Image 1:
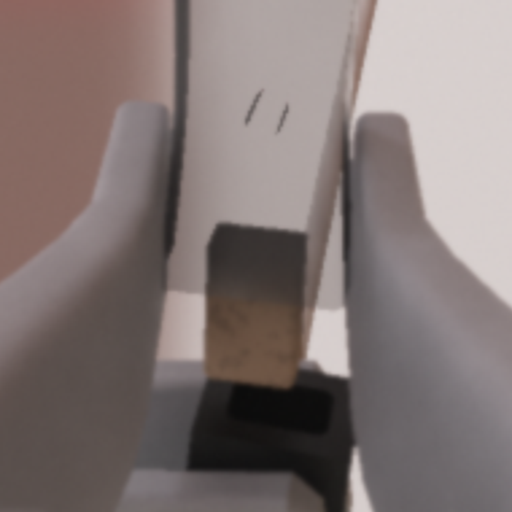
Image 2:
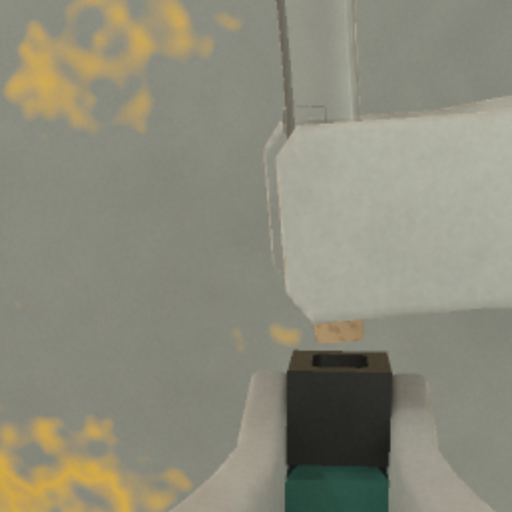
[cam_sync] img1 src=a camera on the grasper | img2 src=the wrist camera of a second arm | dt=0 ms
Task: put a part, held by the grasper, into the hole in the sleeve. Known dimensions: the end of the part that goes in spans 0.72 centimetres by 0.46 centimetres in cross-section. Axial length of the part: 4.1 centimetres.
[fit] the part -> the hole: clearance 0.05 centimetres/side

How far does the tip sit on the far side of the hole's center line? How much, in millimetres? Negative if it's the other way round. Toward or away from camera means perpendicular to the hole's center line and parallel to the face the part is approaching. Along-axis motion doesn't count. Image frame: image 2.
-2.6

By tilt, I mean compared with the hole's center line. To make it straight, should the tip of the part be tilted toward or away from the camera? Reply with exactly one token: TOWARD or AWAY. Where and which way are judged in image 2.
TOWARD

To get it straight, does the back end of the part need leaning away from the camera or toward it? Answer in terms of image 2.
Away from the camera

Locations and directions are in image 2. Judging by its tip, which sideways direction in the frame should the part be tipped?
Left

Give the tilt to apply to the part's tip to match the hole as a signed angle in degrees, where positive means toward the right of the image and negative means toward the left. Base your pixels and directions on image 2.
-5°

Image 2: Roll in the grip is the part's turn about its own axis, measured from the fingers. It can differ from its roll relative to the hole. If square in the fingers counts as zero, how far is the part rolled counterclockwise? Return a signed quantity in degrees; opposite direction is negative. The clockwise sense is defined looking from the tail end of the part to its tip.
-9

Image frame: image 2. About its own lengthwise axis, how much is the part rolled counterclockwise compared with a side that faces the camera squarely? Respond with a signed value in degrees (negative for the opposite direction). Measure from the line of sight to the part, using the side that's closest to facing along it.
-2
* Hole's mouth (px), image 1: (280, 404)
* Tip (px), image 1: (252, 367)
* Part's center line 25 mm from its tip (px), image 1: (265, 70)
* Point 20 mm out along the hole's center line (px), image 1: (311, 189)
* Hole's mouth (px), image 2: (340, 360)
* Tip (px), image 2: (340, 334)
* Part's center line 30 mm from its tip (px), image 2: (318, 18)
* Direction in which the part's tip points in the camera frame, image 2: [0.06, 0.98, 0.19]
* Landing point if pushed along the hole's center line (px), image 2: (339, 365)
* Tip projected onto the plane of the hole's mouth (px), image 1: (248, 398)
